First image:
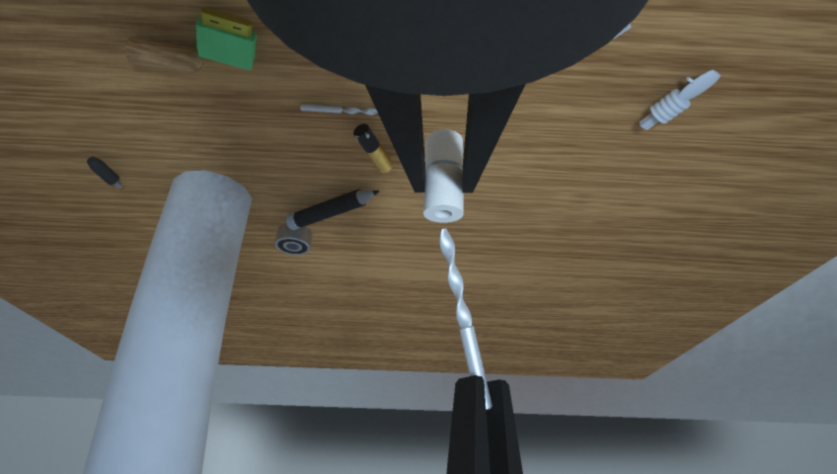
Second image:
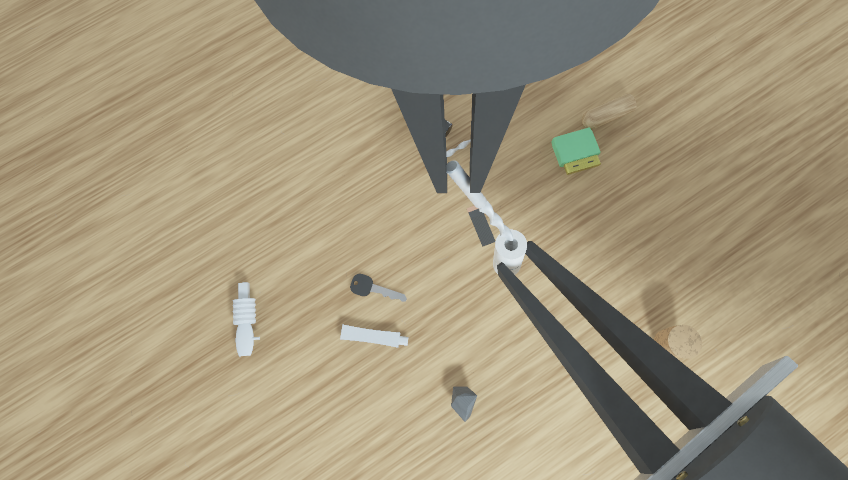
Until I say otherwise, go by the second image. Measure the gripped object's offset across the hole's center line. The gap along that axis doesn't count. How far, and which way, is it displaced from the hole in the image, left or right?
1.9 mm left

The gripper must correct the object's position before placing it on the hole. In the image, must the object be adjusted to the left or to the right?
To the right

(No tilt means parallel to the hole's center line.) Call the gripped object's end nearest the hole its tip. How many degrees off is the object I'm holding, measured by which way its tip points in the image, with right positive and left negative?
22°

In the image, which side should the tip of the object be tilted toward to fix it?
Left

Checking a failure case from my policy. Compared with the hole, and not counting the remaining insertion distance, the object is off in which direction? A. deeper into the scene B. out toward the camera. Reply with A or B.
A

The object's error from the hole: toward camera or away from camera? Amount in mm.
Away from camera, 1.3 mm.

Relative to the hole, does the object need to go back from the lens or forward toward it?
Forward toward the lens, 1.3 mm.
